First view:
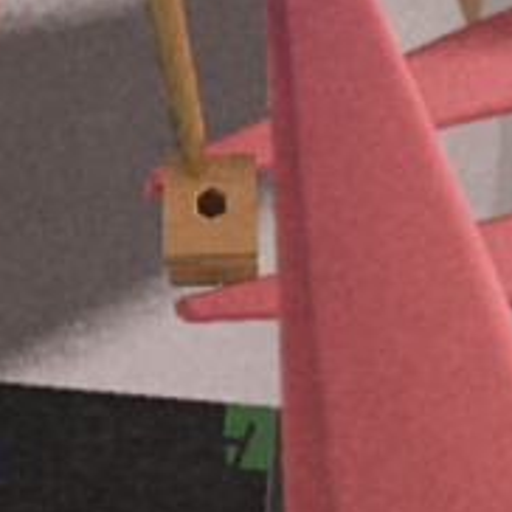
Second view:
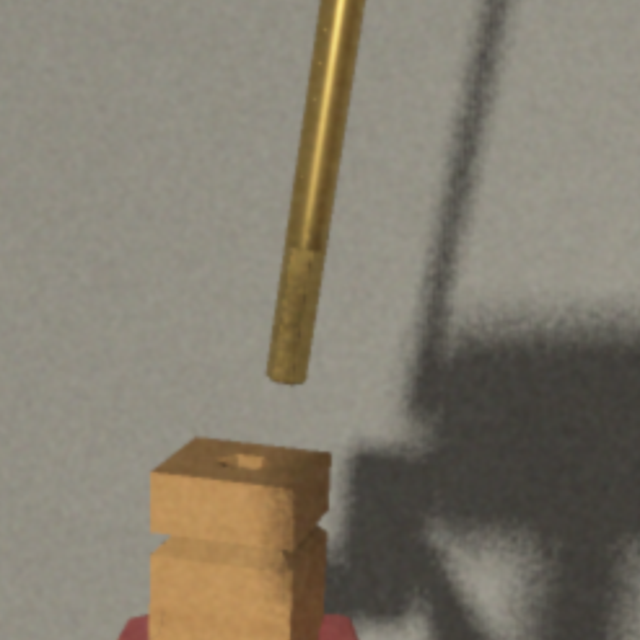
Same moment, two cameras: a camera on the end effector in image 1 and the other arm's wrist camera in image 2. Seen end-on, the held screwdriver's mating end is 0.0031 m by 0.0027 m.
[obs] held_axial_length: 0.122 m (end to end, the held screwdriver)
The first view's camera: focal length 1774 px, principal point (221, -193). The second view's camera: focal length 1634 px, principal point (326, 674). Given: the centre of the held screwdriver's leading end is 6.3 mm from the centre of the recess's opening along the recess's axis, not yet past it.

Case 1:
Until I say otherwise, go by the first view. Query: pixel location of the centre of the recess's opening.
(210, 203)

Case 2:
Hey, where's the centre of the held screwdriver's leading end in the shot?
(195, 167)

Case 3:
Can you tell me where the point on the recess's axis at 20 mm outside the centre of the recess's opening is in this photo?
(205, 162)

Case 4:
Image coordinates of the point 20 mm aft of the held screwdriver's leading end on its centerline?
(182, 102)

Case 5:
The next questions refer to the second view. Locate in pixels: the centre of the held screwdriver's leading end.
(285, 380)

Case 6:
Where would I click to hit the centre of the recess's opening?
(243, 461)

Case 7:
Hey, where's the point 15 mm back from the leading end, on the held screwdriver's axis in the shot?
(316, 177)

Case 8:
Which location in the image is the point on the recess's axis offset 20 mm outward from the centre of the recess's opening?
(251, 192)

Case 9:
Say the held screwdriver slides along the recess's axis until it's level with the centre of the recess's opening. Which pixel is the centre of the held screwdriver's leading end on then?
(282, 461)

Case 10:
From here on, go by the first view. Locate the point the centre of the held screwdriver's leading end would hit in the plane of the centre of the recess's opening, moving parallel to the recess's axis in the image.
(197, 180)

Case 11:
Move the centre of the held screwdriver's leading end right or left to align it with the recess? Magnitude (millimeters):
1.5 mm right

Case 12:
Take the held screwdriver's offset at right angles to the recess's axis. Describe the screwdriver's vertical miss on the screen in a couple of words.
Too far up

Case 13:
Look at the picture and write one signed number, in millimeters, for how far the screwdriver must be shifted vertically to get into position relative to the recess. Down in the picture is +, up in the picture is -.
+2.6 mm

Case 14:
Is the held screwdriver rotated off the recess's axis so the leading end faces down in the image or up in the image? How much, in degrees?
6° down
